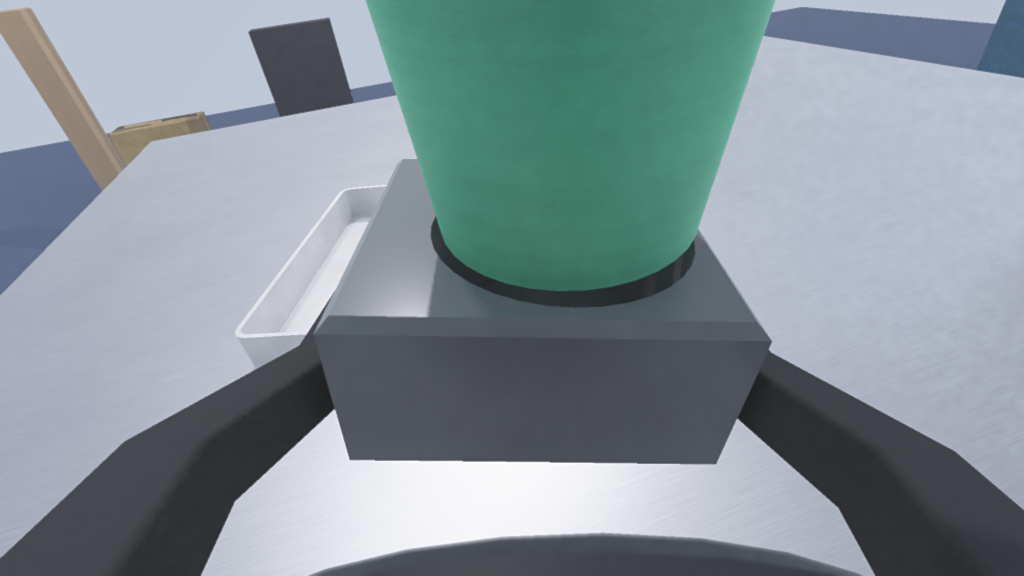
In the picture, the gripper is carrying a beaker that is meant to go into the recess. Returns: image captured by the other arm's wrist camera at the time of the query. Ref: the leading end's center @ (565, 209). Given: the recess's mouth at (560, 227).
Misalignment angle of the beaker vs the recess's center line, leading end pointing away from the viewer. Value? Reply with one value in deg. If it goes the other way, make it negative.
+5

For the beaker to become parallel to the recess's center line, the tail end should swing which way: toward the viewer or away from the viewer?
away

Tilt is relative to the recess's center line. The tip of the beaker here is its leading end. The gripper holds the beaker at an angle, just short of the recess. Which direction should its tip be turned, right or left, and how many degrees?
Left, 5 degrees

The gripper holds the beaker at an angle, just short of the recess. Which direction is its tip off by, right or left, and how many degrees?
Right, 5 degrees

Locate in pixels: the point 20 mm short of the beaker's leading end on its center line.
(565, 97)

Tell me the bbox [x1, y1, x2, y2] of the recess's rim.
[430, 176, 694, 307]

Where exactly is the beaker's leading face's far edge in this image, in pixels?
(570, 154)

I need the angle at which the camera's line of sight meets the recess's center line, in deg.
62

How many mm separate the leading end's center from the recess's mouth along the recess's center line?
4 mm

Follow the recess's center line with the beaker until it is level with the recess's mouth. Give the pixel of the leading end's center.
(564, 226)

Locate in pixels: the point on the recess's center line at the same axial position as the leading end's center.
(562, 210)

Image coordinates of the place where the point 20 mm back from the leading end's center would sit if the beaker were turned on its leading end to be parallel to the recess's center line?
(577, 94)

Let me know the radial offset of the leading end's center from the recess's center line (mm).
1
